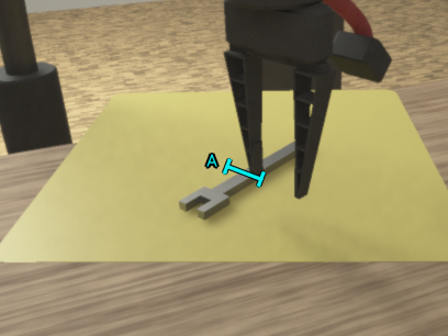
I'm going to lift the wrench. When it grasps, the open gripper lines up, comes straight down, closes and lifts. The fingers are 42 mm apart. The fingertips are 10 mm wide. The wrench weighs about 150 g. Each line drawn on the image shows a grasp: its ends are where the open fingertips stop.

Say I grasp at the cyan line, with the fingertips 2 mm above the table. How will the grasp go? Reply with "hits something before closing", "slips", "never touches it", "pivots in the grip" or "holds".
holds
